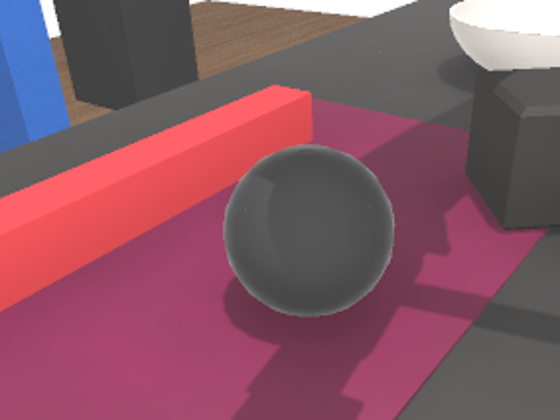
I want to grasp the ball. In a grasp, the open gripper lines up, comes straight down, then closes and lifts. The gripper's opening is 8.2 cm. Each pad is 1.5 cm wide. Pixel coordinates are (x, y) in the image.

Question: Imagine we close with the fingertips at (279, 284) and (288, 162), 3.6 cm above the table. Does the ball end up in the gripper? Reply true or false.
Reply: true
